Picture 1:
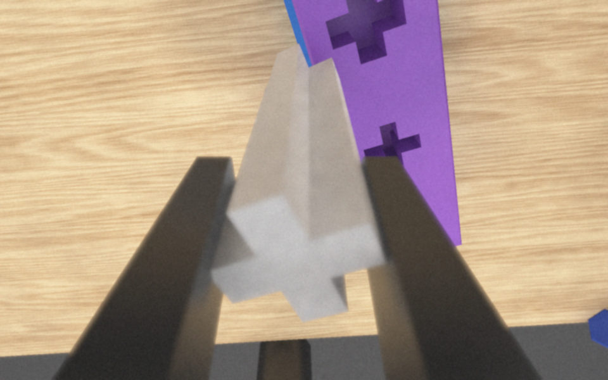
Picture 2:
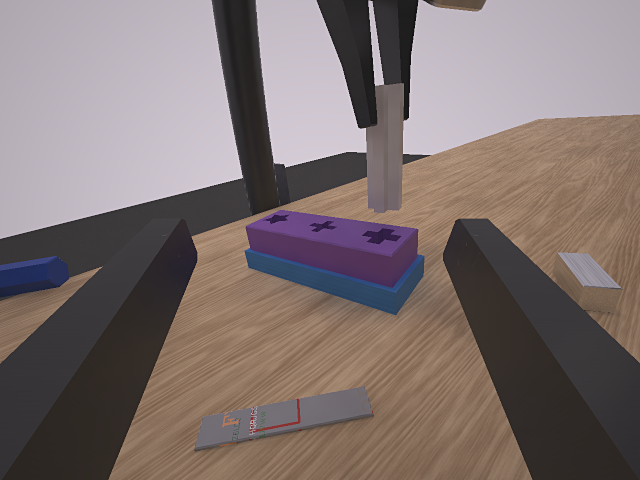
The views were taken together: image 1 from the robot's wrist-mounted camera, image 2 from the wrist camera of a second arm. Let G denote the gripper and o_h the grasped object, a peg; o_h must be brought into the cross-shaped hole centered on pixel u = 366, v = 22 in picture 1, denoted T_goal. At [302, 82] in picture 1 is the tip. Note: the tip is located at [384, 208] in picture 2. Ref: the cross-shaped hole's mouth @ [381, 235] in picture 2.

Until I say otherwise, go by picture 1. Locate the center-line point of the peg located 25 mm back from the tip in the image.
[301, 108]
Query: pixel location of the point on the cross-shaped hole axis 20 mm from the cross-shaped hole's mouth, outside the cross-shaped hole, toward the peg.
[376, 32]
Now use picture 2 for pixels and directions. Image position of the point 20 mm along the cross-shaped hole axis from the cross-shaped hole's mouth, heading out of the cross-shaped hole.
[380, 210]
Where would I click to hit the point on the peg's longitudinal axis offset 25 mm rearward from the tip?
[384, 177]
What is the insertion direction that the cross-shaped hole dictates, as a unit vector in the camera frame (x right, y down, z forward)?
[0.11, 0.90, 0.42]
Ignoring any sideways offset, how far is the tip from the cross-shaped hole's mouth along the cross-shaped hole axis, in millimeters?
12 mm
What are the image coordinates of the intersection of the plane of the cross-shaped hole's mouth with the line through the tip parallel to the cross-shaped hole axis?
[384, 221]
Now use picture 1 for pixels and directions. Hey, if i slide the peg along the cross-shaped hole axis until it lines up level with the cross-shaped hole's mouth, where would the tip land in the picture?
[302, 73]
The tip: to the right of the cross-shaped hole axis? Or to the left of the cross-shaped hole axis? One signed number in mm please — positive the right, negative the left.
-23
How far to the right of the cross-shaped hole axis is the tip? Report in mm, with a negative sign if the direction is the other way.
-23
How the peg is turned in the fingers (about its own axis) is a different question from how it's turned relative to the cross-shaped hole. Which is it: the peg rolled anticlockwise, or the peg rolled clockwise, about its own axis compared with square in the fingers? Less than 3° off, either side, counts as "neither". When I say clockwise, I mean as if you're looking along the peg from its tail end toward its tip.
anticlockwise
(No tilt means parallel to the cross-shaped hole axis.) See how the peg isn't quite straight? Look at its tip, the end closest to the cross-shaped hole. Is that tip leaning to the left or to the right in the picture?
Right
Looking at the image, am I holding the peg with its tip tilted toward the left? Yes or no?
No
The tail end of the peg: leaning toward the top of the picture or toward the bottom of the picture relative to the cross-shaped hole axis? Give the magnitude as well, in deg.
0°
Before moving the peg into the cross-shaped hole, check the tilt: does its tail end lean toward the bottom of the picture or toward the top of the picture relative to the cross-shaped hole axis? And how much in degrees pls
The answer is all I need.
0°
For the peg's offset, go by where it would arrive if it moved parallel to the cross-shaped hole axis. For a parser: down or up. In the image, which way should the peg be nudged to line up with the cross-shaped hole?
up
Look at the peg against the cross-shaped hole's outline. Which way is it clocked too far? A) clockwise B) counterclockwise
B
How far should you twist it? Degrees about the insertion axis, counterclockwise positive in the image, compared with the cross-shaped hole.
-5
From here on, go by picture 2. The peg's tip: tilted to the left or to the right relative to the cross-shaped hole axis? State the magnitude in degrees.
left, 1°
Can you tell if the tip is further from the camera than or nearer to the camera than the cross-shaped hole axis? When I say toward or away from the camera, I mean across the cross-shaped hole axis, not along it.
further
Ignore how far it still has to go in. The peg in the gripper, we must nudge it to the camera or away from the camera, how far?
To the camera, 29 mm.
